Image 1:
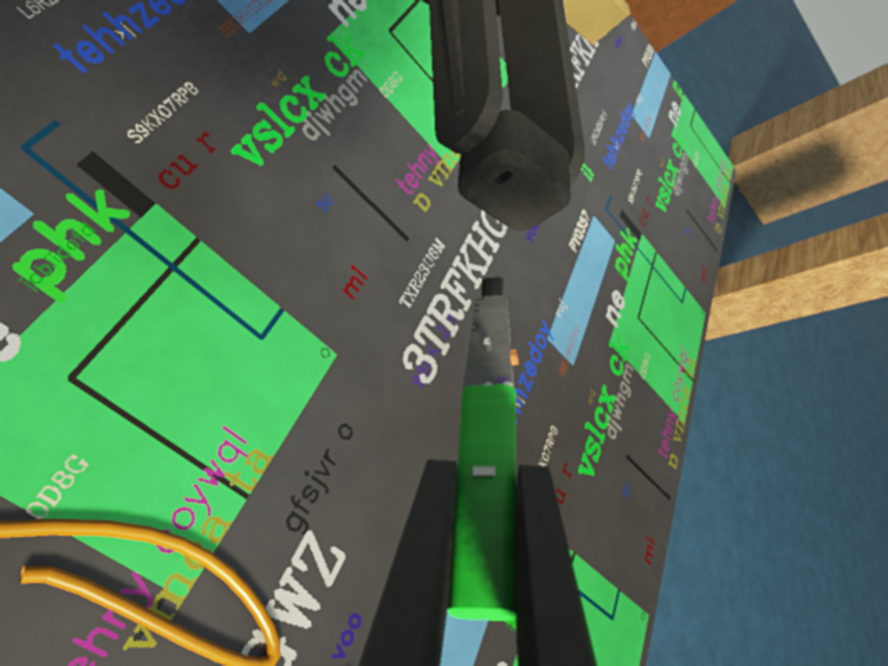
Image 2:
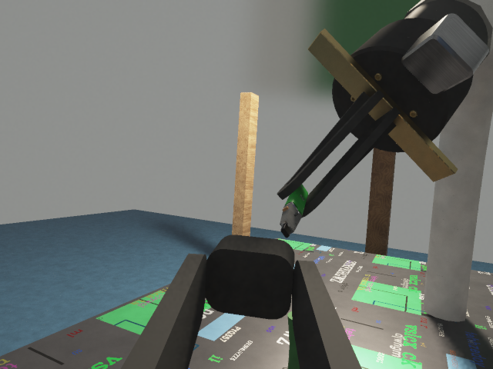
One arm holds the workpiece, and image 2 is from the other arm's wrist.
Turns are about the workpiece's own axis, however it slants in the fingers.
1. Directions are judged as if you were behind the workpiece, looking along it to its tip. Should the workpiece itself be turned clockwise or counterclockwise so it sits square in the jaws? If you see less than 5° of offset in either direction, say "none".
clockwise
